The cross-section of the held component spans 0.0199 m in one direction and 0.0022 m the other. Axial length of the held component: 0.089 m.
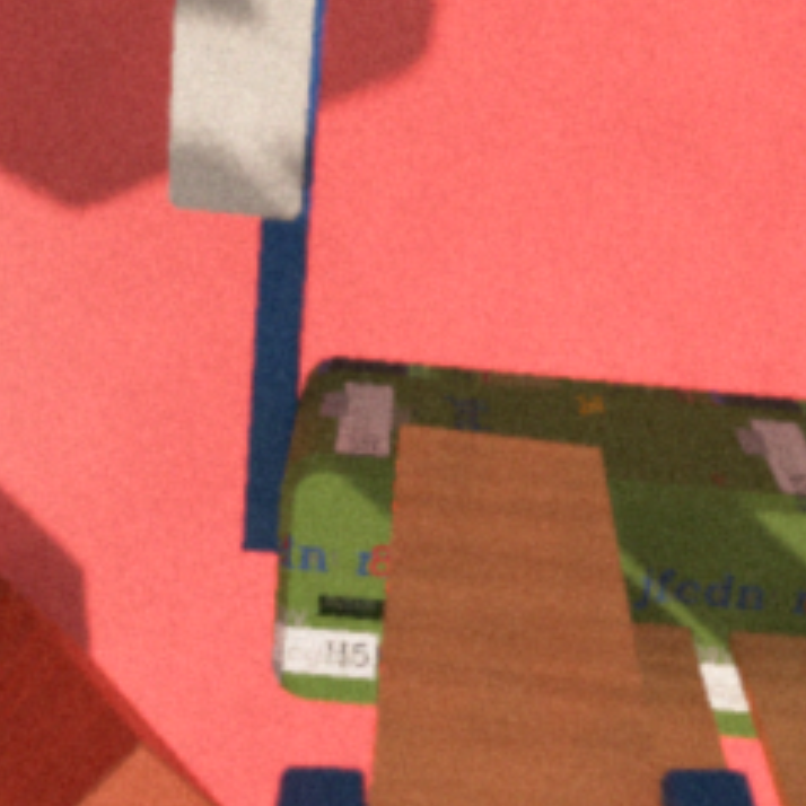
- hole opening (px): (402, 612)
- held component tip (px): (499, 445)
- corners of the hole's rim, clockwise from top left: (318, 594), (487, 609), (485, 630), (317, 615)
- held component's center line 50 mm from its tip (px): (511, 718)
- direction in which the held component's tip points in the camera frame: [0.04, -0.52, 0.85]
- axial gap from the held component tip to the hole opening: 24.0 mm
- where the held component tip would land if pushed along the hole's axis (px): (492, 366)
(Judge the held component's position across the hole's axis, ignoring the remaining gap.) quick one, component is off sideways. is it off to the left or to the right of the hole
to the right
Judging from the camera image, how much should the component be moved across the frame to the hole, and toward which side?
10.7 mm toward the left
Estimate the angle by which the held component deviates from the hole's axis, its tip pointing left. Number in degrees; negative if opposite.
-1
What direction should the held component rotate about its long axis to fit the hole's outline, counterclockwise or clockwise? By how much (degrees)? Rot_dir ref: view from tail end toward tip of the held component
counterclockwise, 2 degrees
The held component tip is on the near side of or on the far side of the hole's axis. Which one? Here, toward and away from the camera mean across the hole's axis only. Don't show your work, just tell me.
near side
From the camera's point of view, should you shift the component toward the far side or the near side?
The far side
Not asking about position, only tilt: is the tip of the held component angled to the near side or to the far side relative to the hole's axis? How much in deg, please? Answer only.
near side, 2 degrees
